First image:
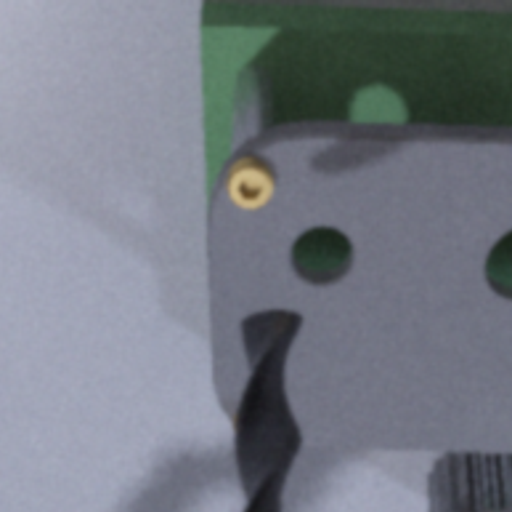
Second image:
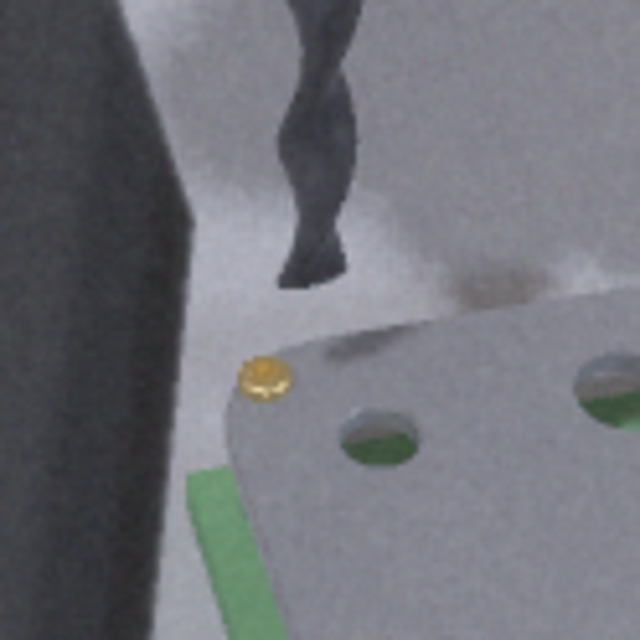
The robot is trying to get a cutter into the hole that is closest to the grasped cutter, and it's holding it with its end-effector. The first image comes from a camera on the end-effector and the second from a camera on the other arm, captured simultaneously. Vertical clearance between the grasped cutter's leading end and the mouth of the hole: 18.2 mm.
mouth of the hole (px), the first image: (322, 256)
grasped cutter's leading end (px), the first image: (272, 322)
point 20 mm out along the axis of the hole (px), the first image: (322, 371)
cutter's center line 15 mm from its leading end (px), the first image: (268, 419)
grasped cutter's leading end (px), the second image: (311, 274)
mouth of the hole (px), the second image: (379, 436)
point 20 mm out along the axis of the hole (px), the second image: (390, 288)
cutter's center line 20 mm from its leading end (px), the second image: (317, 109)
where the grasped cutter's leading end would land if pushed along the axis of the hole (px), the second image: (305, 409)
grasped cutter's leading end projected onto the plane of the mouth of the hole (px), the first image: (274, 216)

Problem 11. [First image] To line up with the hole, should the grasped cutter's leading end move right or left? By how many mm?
6 mm right

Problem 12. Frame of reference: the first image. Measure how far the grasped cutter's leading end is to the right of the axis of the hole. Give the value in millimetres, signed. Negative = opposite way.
-6

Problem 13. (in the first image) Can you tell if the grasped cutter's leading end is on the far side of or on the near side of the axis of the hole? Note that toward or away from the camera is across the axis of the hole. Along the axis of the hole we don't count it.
near side

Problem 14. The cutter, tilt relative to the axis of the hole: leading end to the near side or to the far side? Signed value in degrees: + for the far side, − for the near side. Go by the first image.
0

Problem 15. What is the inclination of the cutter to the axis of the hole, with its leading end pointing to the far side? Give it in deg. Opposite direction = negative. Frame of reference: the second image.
0
